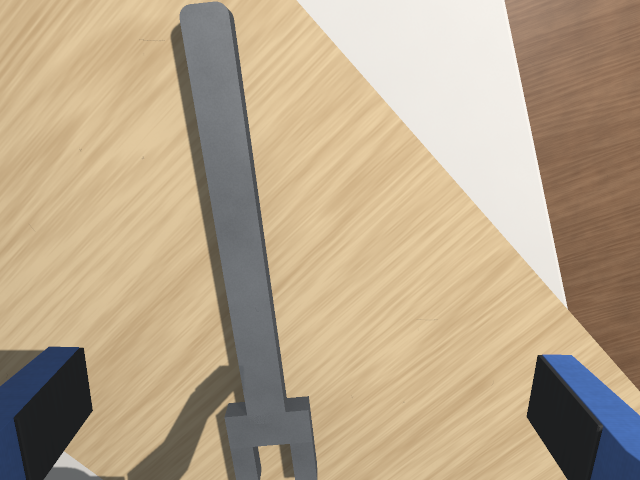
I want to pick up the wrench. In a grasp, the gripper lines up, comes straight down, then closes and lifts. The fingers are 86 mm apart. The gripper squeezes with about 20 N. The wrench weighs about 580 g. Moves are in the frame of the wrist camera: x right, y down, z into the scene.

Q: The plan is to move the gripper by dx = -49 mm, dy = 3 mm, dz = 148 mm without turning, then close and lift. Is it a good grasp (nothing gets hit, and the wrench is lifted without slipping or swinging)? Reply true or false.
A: true

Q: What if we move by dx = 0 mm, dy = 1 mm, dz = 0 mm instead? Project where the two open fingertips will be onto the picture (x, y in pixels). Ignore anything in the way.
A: (88, 385) and (531, 392)
